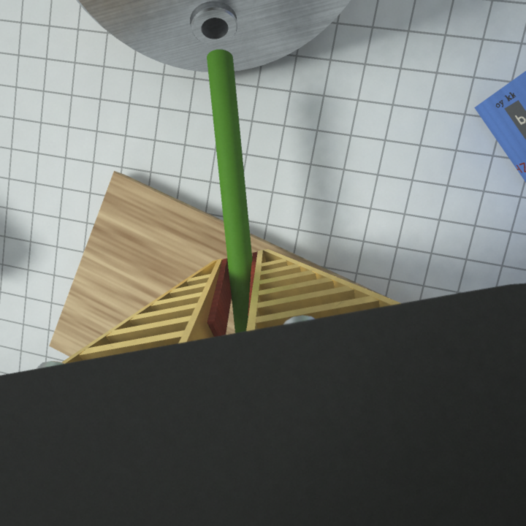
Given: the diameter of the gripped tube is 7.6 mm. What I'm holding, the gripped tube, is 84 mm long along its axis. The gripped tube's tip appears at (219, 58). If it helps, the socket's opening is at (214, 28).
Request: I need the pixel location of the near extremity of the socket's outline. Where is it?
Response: (212, 17)

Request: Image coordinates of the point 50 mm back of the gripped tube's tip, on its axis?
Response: (237, 229)

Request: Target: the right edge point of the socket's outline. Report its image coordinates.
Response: (228, 27)

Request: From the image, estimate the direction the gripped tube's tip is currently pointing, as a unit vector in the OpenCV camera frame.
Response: [-0.09, -0.99, -0.08]

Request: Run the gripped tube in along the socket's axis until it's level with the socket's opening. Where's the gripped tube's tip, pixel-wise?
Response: (215, 29)

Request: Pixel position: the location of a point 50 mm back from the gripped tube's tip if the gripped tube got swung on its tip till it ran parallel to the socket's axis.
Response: (248, 228)

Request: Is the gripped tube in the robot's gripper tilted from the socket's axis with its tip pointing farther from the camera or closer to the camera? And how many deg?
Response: Closer, 1 degree

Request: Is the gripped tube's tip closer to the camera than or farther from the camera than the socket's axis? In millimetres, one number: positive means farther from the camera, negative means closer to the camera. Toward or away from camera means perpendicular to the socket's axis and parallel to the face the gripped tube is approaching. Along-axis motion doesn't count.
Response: 0.0

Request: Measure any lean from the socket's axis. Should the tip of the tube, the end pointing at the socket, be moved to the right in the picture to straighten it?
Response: No

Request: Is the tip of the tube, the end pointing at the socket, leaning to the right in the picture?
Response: Yes
